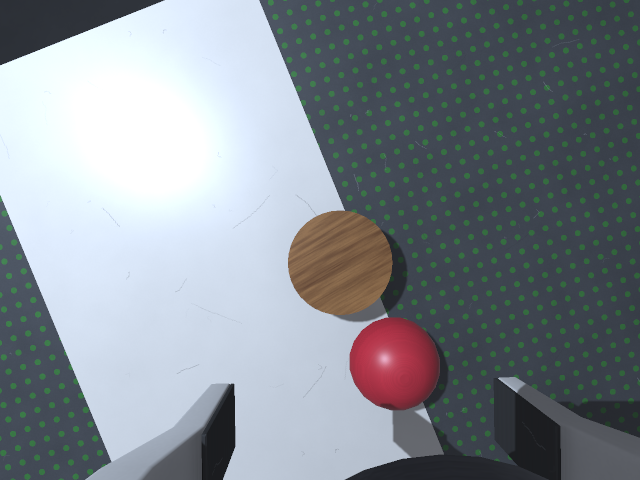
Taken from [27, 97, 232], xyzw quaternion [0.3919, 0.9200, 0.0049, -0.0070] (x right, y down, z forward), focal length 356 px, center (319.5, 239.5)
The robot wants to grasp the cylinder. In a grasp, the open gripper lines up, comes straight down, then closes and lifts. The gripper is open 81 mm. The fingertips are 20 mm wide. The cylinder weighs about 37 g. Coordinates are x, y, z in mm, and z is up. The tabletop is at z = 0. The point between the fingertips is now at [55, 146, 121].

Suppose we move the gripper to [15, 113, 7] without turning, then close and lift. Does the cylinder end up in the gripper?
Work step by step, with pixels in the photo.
Open fingertips: [281, 244] and [409, 242]
Their height above the table: 7 mm
Way in: clear.
The fingers overlap it by 13 mm from their tips.
Width at the pads: 61 mm
Once gripped, the pads press on it about 5° from head-on.
Weight: about 37 g
Center of mass: [339, 261], 11 mm horizontally from the middle of where it's gripped
The pads can hold that.
Answer: Yes
